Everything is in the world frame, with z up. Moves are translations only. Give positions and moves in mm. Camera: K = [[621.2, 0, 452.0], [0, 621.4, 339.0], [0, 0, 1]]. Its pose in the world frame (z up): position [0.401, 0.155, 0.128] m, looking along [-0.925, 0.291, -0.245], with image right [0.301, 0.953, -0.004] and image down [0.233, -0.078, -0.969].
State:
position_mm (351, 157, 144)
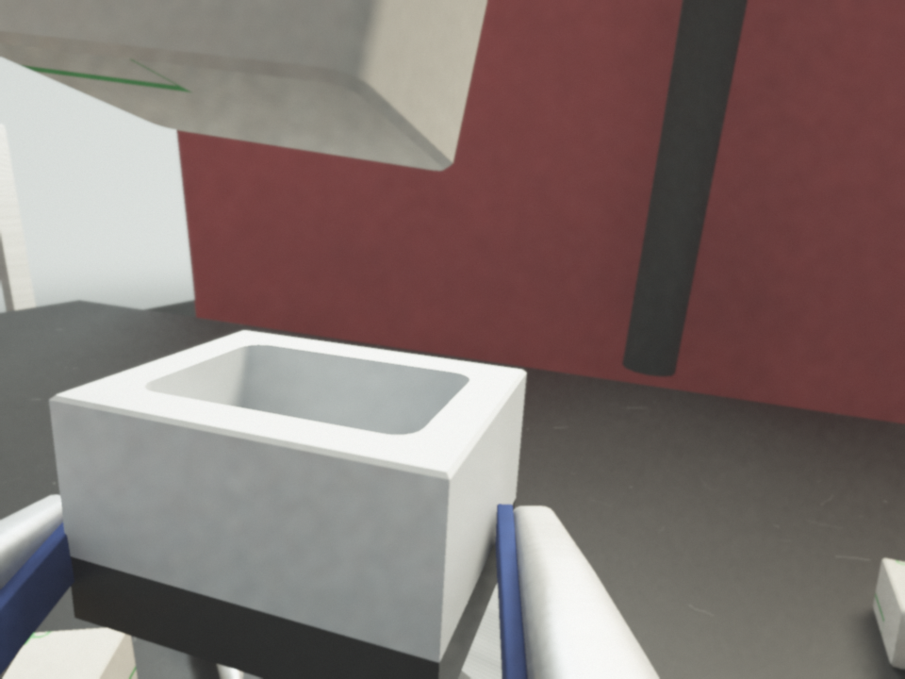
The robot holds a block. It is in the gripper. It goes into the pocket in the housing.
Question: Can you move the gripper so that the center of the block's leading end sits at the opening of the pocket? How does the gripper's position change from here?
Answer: (-16, 6, -25)
